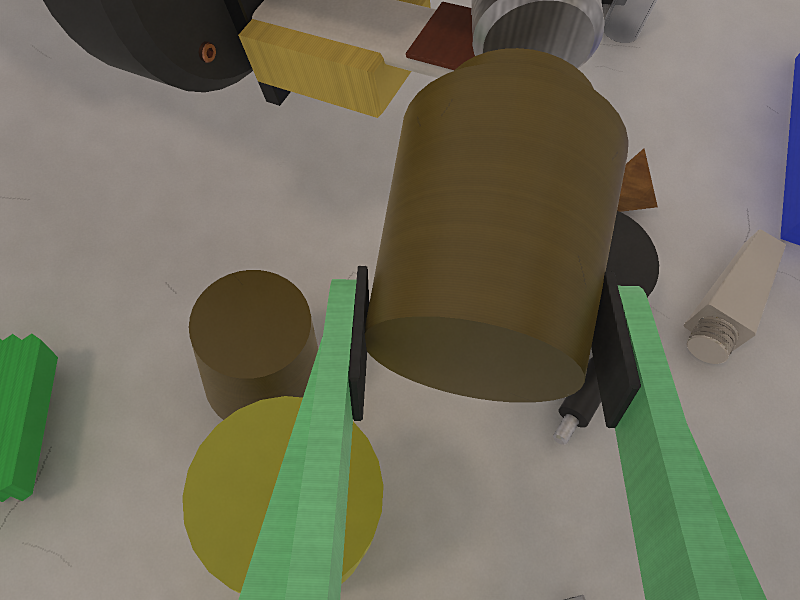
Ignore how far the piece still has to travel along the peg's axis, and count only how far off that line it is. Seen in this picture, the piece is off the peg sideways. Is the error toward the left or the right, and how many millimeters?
Toward the left, 4.6 mm
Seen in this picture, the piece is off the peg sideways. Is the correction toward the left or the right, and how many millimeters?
Toward the right, 4.6 mm
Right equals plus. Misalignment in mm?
-4.6 mm
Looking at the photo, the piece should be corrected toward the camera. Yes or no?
Yes
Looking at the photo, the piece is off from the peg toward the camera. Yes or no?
No
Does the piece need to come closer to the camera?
Yes.
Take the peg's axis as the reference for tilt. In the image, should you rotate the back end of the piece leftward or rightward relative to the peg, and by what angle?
Rightward, 11°
